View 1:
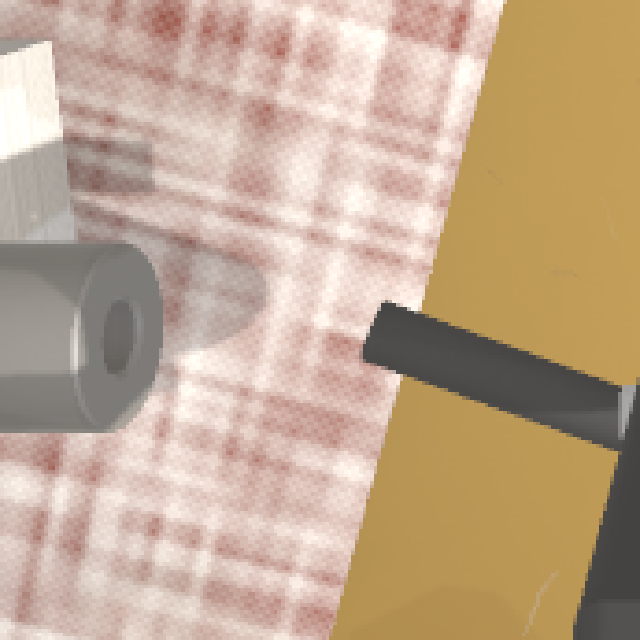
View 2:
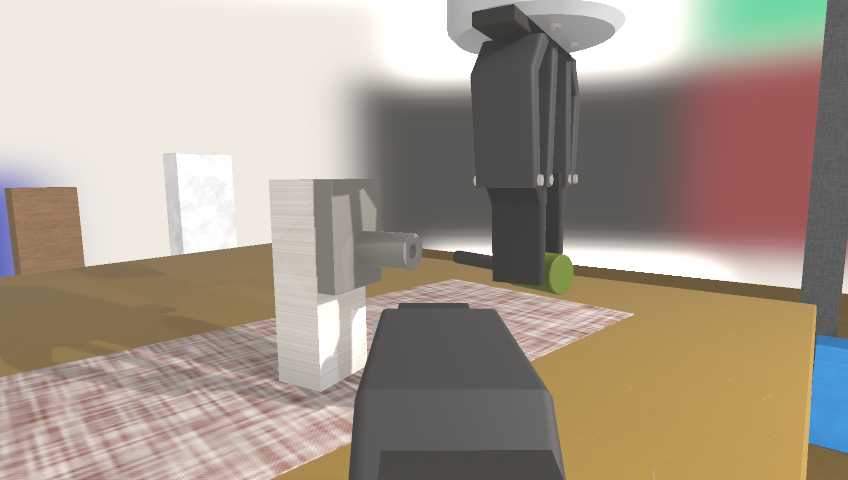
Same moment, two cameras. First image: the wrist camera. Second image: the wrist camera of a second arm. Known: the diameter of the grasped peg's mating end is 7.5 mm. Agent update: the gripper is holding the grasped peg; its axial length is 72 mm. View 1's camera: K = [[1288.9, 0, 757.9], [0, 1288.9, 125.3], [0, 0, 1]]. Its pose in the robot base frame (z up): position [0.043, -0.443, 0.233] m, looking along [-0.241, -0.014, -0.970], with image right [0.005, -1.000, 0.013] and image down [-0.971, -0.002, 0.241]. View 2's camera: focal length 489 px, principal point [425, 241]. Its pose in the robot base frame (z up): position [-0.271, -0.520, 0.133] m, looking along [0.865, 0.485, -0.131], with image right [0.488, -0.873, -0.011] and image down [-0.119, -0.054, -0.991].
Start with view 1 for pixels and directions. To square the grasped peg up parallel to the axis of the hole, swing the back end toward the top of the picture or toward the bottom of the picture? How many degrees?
20° up
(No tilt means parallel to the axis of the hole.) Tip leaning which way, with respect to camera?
Toward the camera.
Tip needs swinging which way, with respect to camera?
Away from the camera.
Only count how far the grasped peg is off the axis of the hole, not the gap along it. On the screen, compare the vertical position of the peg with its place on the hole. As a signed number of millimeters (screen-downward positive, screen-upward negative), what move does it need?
+0.8 mm
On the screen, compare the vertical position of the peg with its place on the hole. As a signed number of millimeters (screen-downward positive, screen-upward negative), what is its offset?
-0.8 mm
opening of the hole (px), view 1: [123, 336]
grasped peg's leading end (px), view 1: [373, 329]
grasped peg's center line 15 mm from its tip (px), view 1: [491, 372]
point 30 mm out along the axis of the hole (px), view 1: [375, 336]
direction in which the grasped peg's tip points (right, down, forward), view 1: [-0.93, -0.36, -0.10]
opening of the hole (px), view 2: [413, 251]
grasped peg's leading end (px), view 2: [457, 256]
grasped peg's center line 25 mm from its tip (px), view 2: [489, 262]
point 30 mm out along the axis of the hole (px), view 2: [458, 255]
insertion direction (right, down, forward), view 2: [-0.87, -0.05, 0.48]
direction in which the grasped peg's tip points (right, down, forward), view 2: [-0.63, -0.09, 0.77]
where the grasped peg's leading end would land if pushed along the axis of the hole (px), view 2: [413, 253]
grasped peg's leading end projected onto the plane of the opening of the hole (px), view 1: [127, 330]
